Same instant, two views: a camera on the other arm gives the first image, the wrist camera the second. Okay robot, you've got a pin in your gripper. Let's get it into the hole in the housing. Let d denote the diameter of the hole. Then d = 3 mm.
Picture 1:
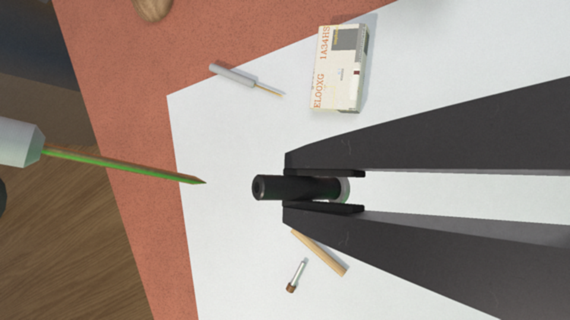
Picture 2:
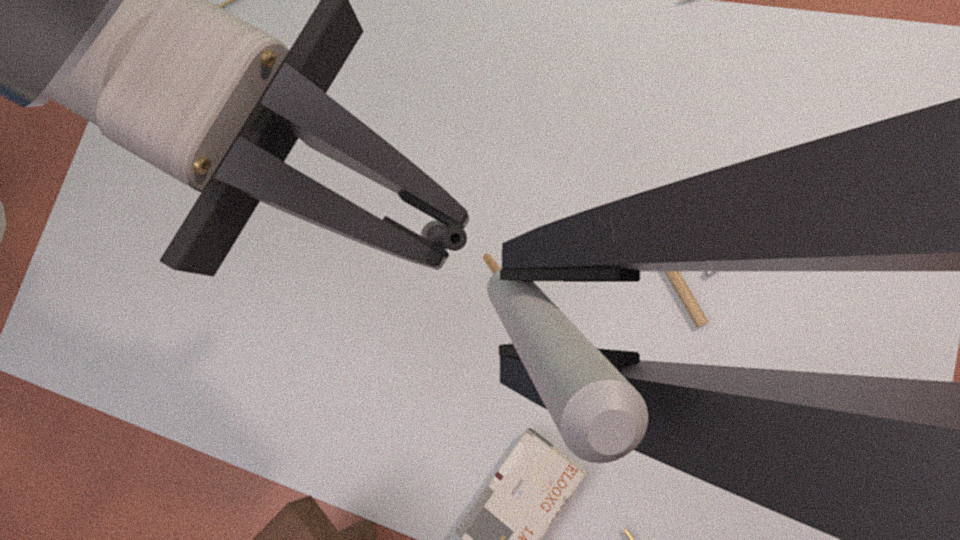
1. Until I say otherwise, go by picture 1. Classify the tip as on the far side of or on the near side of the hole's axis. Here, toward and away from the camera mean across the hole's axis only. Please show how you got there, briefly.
Picture 1: tip at (206, 183), hole at (256, 187)
Picture 2: tip at (485, 255), hole at (455, 238)
Let g be the gap along the axis, d the offset away from picture 1's camera, and s the offset downward in picture 1
s ≈ -0.9 mm
In picture 1 it looks 12.8 mm out along the axis: 0.89 g + 0.46 d = 12.8
In picture 2 it looks 8.2 mm out along the axis: 0.23 g + 0.91 d + 0.36 s = 8.2
Solving: g = 11.0 mm, d = 6.6 mm
Final answer: Far side
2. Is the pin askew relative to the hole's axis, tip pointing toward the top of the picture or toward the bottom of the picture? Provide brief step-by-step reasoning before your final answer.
Tip at (206, 183)
30 mm back along its center line: (70, 154)
If it were straight, that would be at (66, 180)
The difference has a component of 25.2 px toward the top of the picture
At about 4.86 px/mm, that's 25.2 / 4.86 = 5.2 mm
Its tail end leans asin(5.2 / 30) = 10° that way, so its tip points toward the bottom of the picture
Final answer: Down
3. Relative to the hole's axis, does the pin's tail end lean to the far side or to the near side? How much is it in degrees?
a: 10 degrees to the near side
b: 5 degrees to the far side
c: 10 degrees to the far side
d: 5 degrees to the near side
d
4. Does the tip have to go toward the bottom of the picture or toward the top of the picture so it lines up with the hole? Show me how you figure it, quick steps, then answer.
Tip at (206, 183), hole at (256, 187)
Gap along the axis ≈ 10.9 mm
Pushed straight in, it lands at (245, 183)
Its miss has a component of 3.4 px toward the top of the picture
Scale that way ≈ 3.81 px/mm
Offset = 3.4 / 3.81 = 0.9 mm
Final answer: Down
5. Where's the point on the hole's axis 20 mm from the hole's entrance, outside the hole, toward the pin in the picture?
(176, 186)
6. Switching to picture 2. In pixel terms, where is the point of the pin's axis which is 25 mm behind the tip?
(500, 275)
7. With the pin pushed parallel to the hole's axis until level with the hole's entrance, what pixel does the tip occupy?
(474, 253)
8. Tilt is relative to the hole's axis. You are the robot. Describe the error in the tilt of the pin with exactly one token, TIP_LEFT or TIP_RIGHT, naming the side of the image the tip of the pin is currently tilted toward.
TIP_RIGHT
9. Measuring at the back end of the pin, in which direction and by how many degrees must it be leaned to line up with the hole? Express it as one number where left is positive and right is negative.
-9°
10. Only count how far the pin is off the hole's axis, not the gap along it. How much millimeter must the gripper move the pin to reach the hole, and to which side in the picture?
5.4 mm to the left
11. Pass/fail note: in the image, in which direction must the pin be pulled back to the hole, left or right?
Left
